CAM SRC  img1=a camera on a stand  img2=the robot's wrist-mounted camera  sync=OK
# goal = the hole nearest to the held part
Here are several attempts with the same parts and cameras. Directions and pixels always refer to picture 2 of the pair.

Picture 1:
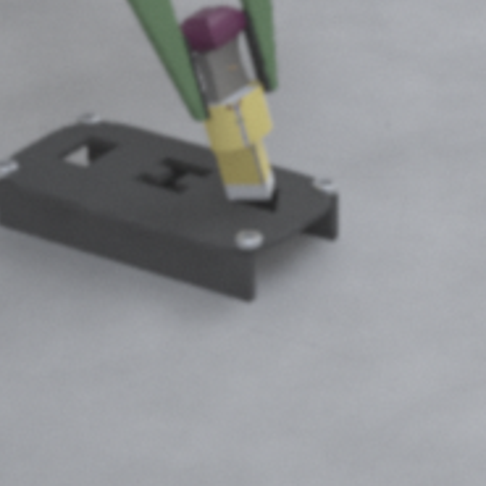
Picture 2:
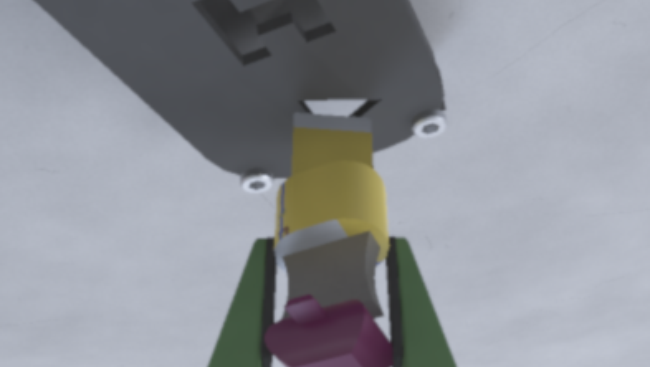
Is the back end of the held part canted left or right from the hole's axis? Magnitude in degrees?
6 degrees left
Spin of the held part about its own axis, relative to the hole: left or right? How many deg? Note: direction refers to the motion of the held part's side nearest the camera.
2 degrees left
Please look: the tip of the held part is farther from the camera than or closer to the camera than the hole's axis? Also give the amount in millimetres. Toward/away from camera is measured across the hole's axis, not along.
0.5 mm farther
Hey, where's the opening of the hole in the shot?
(336, 115)

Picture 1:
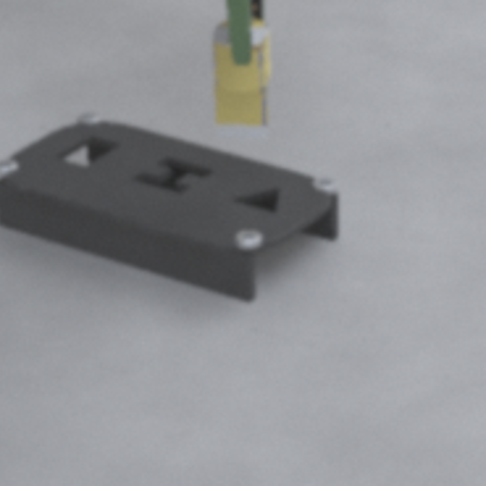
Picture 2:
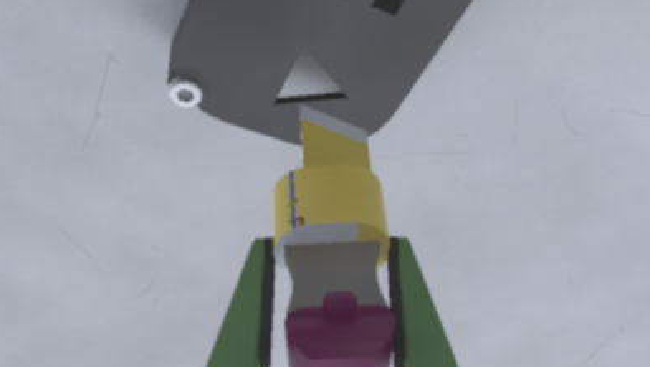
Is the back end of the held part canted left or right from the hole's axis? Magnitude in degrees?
0 degrees
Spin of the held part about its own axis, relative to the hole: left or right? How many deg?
26 degrees left
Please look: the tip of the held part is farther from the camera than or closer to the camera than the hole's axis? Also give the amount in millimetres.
4.1 mm closer
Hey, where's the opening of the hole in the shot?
(308, 84)

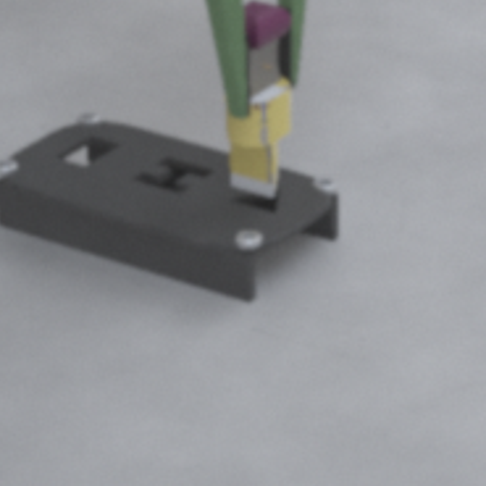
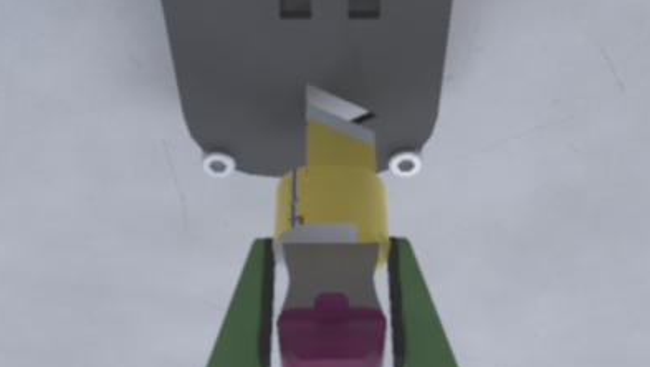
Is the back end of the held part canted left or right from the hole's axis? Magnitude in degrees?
0 degrees
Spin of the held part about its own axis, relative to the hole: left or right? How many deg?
0 degrees
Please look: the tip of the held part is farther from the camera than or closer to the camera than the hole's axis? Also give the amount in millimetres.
0.0 mm
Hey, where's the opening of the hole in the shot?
(330, 116)

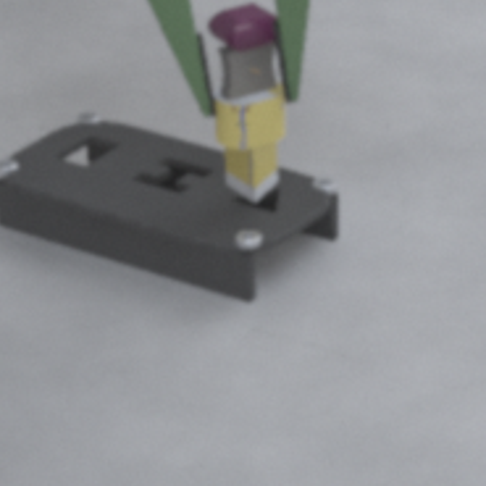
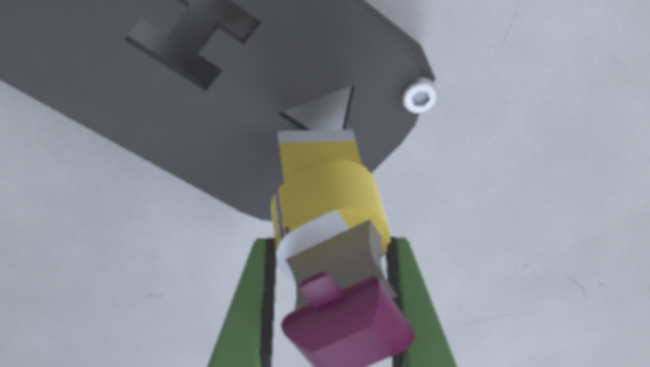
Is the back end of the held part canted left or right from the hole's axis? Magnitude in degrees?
0 degrees
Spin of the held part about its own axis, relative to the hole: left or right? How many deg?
22 degrees right
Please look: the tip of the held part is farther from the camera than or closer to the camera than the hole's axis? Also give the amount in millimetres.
2.7 mm farther
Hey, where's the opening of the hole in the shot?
(324, 118)
